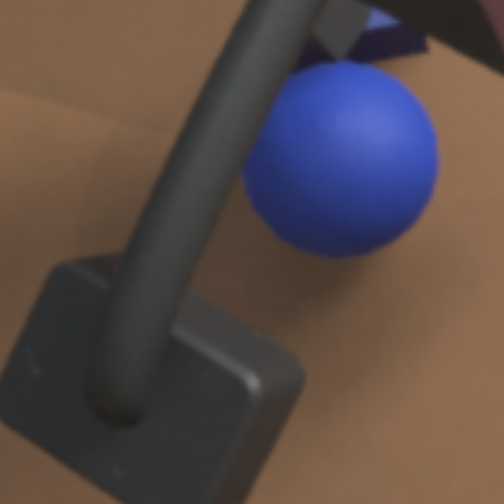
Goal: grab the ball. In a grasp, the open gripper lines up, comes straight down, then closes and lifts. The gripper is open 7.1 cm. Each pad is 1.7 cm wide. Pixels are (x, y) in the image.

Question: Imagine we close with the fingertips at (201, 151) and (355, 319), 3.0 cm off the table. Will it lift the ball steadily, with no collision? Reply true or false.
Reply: false
